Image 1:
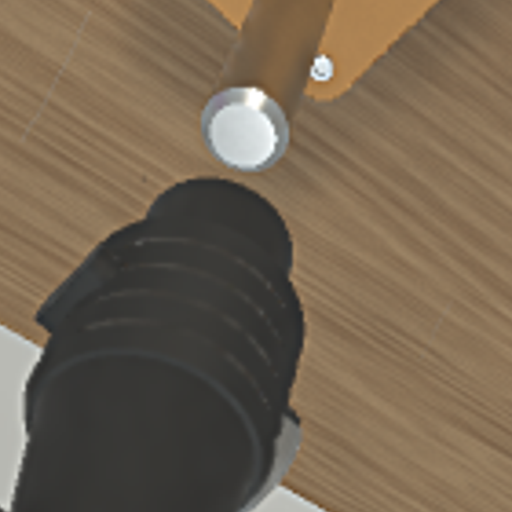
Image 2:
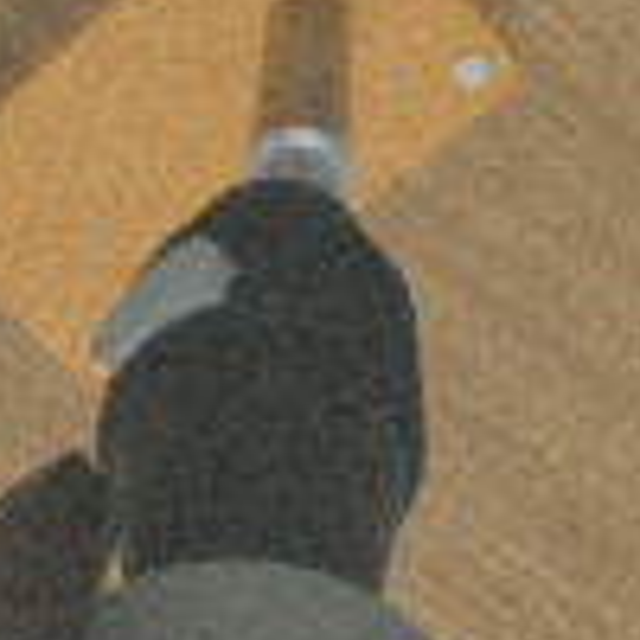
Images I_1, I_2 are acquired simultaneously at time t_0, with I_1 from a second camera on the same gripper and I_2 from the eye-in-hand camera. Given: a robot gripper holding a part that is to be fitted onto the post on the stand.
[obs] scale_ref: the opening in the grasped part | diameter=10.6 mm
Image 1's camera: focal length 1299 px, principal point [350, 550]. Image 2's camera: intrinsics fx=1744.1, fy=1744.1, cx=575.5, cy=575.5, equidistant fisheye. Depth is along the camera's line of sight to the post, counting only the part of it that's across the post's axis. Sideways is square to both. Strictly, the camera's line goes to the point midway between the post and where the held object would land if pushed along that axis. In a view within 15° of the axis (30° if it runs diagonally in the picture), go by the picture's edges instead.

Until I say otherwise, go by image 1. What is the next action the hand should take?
Move the part 1.7 mm left and 0.5 mm to the near side. Then slide it straight on.
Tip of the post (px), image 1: [242, 135]
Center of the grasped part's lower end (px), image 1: [217, 246]
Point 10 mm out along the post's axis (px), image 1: [226, 177]
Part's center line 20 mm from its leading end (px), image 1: [176, 359]
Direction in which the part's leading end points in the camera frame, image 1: [0.12, -0.68, 0.72]
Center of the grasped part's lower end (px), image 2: [275, 266]
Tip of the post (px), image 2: [297, 184]
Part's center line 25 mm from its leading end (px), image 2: [263, 410]
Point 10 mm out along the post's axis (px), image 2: [294, 223]
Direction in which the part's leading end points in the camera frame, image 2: [-0.12, -0.55, 0.83]
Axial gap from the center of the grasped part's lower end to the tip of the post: 22.5 mm
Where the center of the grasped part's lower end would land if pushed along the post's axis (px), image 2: [283, 171]
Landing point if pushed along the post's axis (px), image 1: [255, 145]
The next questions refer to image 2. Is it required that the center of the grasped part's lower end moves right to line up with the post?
Yes
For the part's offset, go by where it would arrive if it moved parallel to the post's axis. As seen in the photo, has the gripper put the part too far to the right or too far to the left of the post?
It has put it too far to the left.
